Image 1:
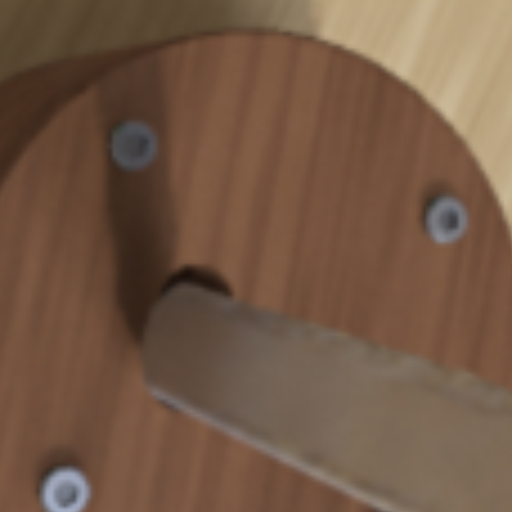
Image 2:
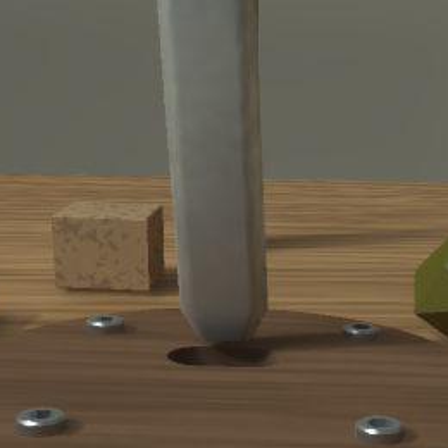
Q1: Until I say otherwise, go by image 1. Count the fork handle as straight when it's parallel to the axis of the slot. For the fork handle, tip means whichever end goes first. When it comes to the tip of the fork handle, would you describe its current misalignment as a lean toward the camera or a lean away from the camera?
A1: Toward

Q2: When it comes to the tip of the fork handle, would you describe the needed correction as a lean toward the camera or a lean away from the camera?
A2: Away

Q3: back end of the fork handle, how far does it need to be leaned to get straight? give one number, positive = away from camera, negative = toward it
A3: -3°

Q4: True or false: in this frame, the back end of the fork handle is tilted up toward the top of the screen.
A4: False

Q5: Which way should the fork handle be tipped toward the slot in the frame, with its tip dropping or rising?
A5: dropping

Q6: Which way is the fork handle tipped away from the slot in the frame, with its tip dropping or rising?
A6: rising

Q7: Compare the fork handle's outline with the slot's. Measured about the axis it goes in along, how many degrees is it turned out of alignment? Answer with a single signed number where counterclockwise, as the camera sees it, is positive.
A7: -4 degrees

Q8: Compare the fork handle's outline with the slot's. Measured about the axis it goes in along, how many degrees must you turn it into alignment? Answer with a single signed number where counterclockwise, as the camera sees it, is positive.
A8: +4 degrees

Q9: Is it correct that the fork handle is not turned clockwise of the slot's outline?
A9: No

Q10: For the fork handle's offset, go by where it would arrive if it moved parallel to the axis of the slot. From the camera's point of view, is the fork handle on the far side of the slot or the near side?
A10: The near side
